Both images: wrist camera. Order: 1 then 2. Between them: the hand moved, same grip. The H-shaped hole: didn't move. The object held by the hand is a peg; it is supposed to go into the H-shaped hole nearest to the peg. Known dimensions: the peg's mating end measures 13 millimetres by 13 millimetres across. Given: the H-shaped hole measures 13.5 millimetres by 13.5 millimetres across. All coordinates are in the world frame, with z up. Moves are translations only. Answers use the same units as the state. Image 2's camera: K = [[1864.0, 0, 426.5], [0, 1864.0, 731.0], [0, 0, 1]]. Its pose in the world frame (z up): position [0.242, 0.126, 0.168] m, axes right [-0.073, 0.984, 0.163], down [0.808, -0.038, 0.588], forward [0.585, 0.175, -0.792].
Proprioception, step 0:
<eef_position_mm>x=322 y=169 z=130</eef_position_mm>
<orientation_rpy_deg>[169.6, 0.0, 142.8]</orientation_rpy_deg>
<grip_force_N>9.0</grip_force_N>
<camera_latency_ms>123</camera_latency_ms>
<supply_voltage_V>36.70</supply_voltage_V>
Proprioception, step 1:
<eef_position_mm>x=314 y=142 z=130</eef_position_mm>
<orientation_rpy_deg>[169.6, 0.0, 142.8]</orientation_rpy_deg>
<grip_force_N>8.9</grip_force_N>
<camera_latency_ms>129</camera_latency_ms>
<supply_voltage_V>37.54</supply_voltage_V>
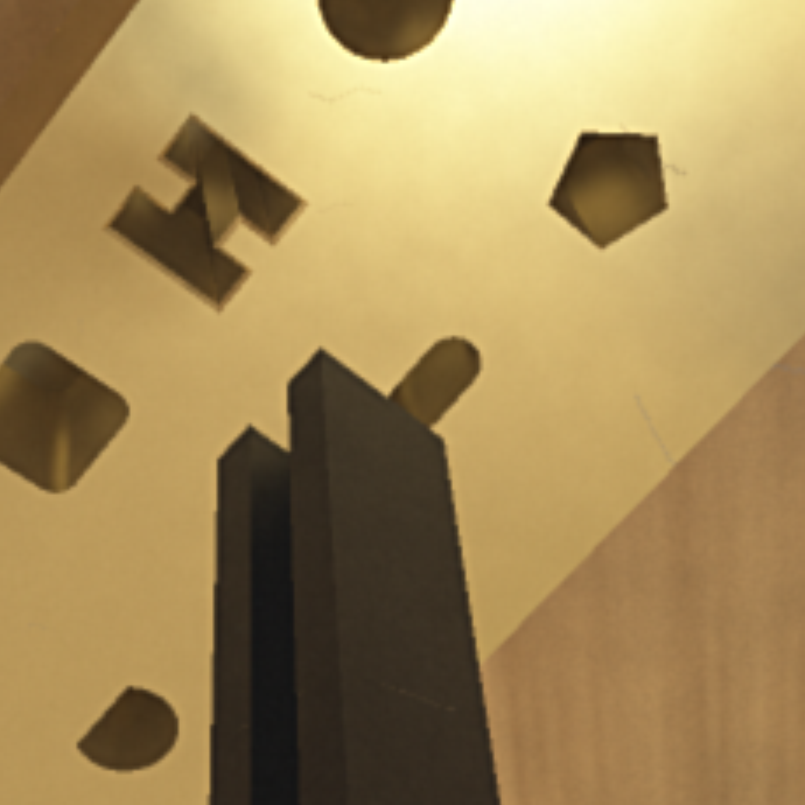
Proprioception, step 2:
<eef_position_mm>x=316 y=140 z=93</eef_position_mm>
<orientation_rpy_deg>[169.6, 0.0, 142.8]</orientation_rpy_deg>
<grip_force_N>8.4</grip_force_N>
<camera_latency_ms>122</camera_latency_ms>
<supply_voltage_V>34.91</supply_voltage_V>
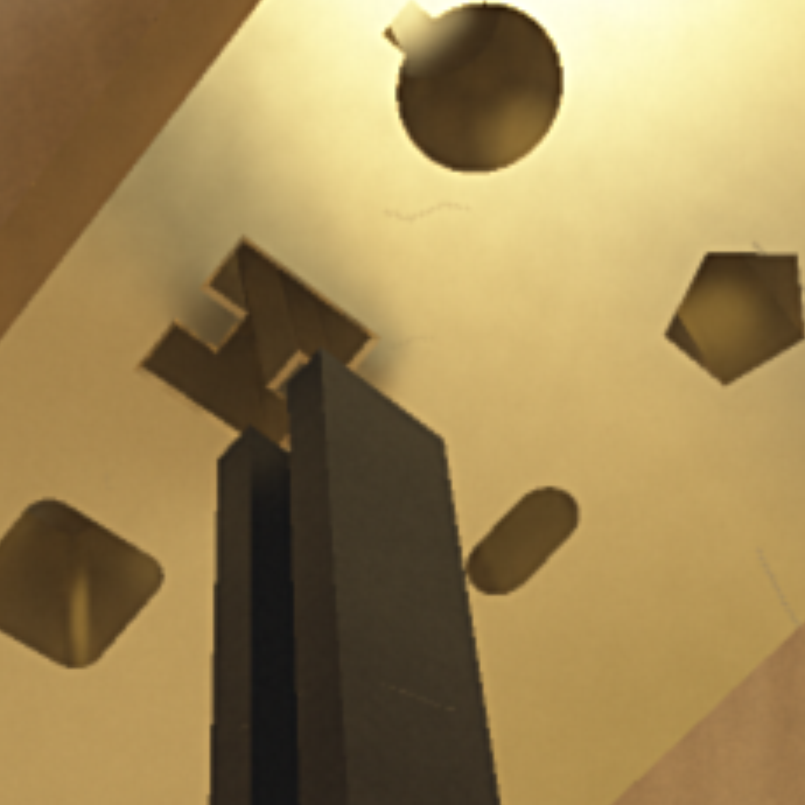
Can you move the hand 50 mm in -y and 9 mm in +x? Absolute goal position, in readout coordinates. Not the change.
x=325 y=90 z=93
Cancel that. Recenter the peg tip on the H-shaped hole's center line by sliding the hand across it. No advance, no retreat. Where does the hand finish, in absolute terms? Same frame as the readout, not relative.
x=311 y=135 z=93
